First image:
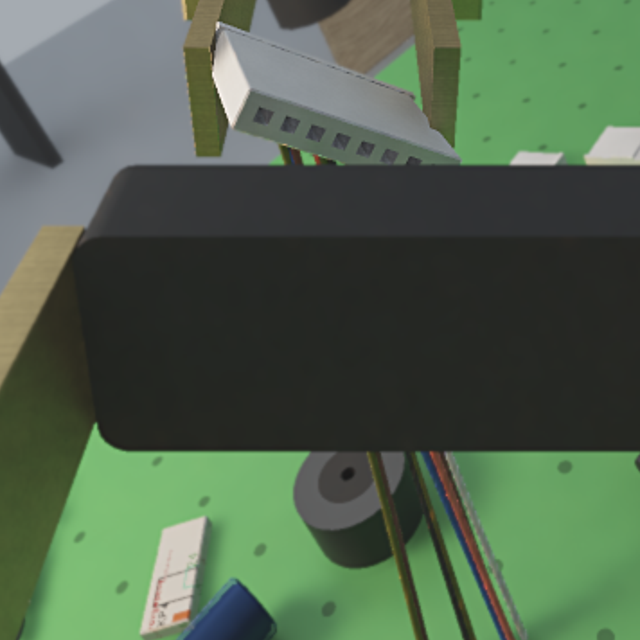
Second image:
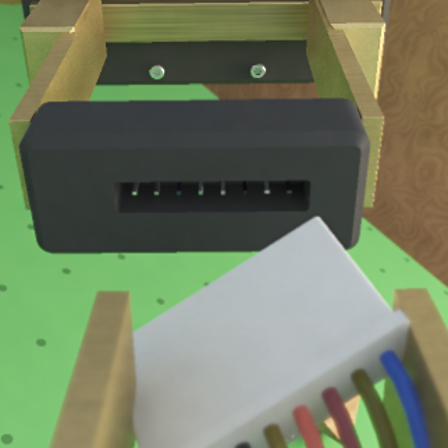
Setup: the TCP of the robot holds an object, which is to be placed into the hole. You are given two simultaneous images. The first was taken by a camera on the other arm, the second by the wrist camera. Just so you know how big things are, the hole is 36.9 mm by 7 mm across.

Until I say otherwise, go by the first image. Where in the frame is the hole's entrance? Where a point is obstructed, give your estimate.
(371, 250)
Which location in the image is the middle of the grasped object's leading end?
(353, 145)
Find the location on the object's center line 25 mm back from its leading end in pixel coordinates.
(311, 77)
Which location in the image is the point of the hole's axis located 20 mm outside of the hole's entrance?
(369, 166)
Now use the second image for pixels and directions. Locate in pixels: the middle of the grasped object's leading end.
(224, 292)
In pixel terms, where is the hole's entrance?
(211, 196)
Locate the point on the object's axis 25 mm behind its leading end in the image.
(285, 419)
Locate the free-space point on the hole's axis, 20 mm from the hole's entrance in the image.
(210, 264)
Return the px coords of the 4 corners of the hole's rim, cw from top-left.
(112, 182), (311, 180), (308, 211), (115, 213)
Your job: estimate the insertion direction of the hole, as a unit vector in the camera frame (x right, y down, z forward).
[0.00, -0.51, 0.86]
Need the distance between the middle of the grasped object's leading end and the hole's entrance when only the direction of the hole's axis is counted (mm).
26.6 mm
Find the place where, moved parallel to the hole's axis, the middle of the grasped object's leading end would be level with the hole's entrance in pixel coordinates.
(223, 197)
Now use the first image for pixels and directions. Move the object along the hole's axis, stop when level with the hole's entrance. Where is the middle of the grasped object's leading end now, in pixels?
(352, 251)
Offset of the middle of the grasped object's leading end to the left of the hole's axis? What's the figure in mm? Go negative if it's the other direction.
2.3
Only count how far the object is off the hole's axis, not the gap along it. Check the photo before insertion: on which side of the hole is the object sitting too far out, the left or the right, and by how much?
The left, 2.3 mm
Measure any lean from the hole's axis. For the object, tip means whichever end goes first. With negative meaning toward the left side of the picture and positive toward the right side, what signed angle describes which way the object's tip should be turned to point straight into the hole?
-17°
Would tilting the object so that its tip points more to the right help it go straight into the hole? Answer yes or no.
no
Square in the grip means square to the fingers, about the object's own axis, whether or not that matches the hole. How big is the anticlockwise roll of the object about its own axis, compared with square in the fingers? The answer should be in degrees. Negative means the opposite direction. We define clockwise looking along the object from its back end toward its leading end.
27
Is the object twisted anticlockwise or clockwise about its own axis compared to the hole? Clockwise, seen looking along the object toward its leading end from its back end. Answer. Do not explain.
Anticlockwise
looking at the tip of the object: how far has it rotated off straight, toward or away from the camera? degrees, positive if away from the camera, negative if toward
+2°
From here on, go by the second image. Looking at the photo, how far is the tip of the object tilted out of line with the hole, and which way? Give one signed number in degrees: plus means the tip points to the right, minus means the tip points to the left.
-17°
